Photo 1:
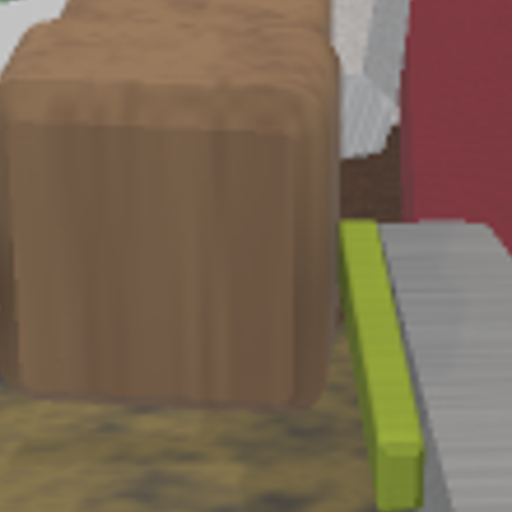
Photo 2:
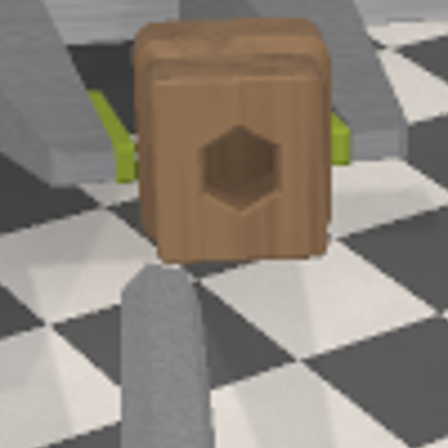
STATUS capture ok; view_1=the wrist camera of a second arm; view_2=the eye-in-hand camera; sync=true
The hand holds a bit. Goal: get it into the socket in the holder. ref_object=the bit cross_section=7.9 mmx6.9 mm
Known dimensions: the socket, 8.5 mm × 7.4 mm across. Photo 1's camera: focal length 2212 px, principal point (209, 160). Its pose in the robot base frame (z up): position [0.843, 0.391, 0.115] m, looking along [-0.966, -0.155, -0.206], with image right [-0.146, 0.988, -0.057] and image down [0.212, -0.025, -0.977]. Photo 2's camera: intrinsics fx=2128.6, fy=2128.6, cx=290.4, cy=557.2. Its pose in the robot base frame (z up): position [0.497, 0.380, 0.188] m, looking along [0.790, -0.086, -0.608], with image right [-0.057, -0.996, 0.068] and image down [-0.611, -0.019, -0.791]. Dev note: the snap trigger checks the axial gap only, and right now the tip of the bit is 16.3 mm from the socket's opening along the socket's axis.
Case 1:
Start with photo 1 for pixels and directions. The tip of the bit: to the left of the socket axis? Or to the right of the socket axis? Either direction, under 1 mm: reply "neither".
right
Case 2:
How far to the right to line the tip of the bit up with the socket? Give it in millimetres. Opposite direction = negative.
-10.2
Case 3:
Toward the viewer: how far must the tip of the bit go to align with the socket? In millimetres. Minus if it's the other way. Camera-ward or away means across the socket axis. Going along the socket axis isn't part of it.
5.6
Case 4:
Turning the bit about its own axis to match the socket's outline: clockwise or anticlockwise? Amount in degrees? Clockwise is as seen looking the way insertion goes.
clockwise, 16°
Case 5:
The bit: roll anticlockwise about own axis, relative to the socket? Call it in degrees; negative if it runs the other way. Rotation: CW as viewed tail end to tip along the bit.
16
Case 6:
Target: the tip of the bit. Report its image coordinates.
(346, 119)
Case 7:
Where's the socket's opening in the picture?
(205, 107)
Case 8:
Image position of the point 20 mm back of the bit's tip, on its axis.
(362, 26)
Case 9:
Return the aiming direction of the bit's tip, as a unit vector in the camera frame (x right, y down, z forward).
[-0.13, 0.41, -0.90]
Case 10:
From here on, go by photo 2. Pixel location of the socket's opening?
(240, 172)
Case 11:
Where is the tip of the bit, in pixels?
(160, 298)
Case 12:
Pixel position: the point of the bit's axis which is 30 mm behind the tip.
(166, 414)
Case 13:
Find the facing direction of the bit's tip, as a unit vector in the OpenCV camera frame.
[-0.07, -0.43, 0.90]
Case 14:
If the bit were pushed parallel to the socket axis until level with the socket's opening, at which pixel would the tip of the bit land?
(158, 248)
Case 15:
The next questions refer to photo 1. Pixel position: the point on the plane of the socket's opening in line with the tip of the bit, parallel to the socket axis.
(329, 212)
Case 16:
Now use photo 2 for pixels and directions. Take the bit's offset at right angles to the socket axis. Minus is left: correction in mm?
9.2 mm
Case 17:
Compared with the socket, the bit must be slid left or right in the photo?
Right
